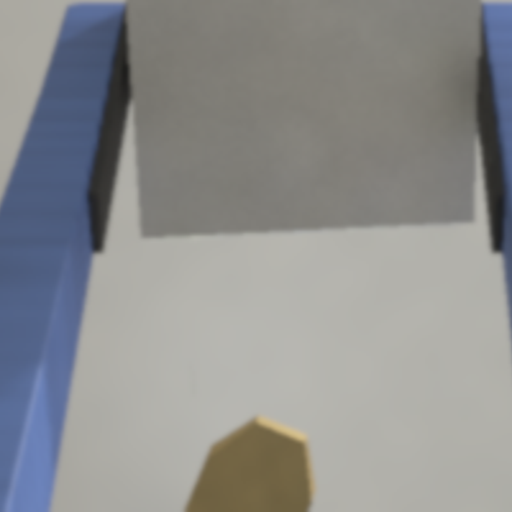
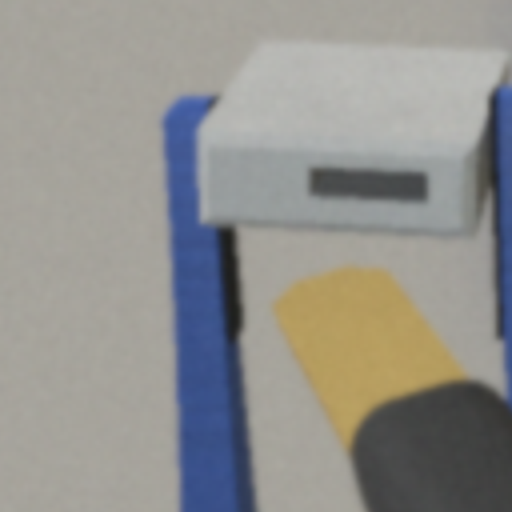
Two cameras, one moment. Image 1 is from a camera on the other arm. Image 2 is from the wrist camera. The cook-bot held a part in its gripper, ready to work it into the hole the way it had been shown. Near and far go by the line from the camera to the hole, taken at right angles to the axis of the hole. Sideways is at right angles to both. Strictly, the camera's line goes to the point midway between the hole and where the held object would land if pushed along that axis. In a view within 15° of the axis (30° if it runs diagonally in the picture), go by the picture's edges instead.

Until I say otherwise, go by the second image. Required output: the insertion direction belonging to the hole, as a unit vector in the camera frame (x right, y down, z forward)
[0.14, -0.48, 0.87]

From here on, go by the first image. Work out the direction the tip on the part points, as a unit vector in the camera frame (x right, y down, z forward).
[0.32, -0.84, -0.44]

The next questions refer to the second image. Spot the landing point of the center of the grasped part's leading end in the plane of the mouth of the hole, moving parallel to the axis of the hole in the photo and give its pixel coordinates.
[359, 197]

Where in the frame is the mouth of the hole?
[368, 185]

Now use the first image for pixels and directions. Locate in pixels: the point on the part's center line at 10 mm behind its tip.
[256, 485]

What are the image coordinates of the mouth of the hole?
[266, 205]

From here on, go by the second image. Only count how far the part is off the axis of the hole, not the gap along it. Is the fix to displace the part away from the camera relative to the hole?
No

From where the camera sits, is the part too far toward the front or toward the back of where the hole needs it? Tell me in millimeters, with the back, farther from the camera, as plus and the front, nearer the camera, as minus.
+1.9 mm

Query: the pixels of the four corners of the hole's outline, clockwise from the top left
[309, 168], [427, 173], [426, 203], [309, 197]

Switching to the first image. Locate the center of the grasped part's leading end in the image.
[281, 428]

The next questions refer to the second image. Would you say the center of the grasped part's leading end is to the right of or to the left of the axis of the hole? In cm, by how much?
0.03 cm left

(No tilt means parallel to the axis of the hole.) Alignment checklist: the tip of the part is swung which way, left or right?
left

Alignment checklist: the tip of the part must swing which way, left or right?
right

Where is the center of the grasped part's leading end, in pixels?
[321, 279]

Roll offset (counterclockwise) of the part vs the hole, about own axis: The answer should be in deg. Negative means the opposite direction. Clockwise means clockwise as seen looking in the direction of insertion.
15

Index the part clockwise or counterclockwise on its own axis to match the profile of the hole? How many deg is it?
15 deg clockwise

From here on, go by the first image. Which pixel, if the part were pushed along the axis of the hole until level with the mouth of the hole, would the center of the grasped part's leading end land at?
[276, 213]

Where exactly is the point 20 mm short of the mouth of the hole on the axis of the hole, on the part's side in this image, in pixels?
[270, 347]

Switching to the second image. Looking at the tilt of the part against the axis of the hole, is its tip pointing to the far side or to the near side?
Far side

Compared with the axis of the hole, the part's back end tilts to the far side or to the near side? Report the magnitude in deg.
13 deg to the near side

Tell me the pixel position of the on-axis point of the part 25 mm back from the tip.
[358, 338]

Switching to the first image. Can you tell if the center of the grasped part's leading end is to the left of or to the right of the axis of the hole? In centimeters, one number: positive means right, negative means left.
0.11

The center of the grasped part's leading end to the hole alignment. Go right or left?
Left
